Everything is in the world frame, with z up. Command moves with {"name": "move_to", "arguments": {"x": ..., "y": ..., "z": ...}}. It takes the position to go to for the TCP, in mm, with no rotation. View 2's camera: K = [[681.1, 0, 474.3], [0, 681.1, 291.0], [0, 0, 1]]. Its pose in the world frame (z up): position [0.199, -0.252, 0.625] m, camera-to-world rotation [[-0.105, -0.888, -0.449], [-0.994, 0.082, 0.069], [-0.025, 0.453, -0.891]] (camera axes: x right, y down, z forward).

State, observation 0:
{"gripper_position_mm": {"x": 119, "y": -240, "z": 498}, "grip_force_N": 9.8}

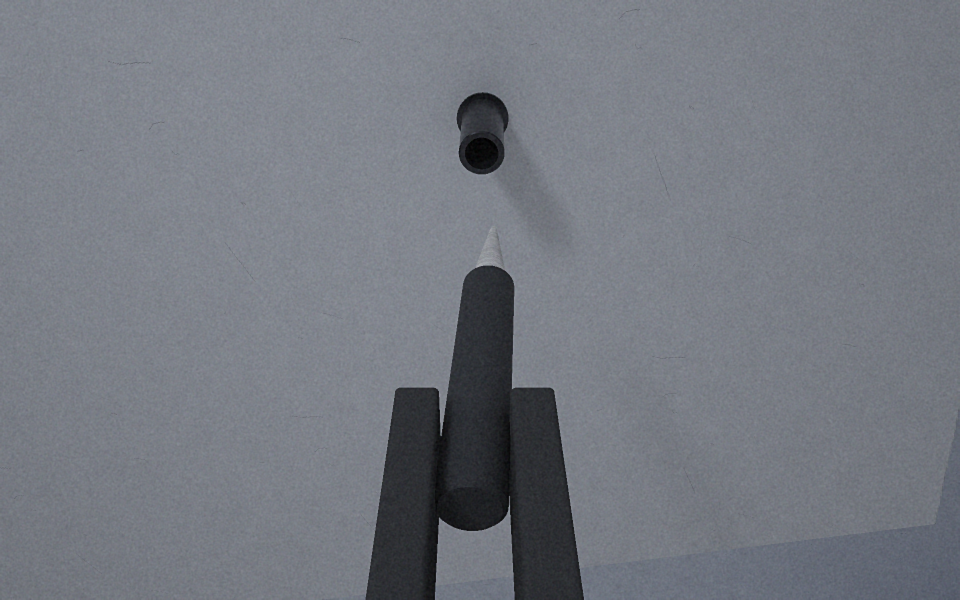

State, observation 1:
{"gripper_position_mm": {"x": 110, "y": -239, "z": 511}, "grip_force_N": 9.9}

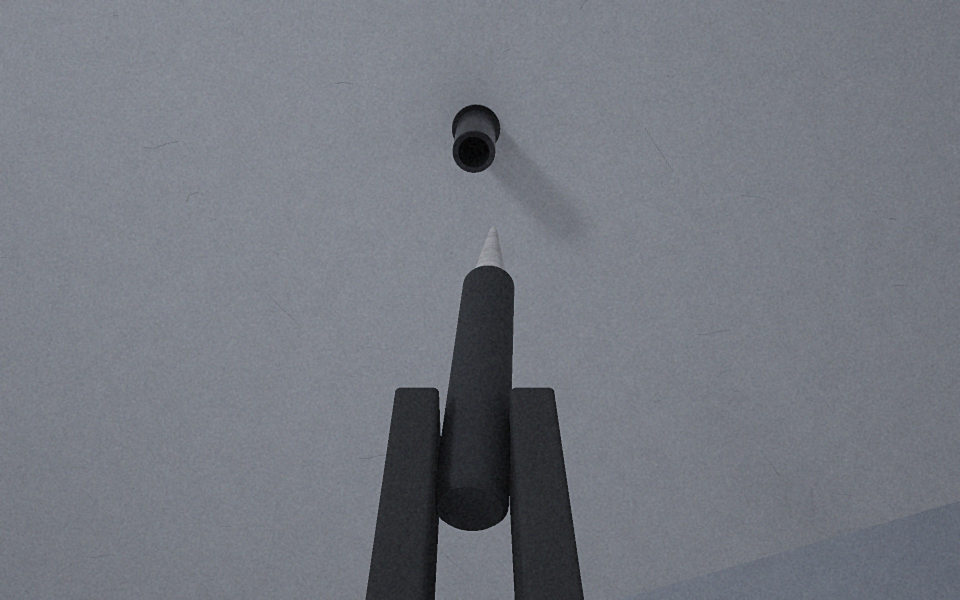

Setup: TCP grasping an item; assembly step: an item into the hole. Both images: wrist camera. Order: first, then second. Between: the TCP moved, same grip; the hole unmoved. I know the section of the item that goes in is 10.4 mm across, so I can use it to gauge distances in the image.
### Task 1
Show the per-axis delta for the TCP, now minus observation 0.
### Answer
{"x": -9, "y": 1, "z": 13}
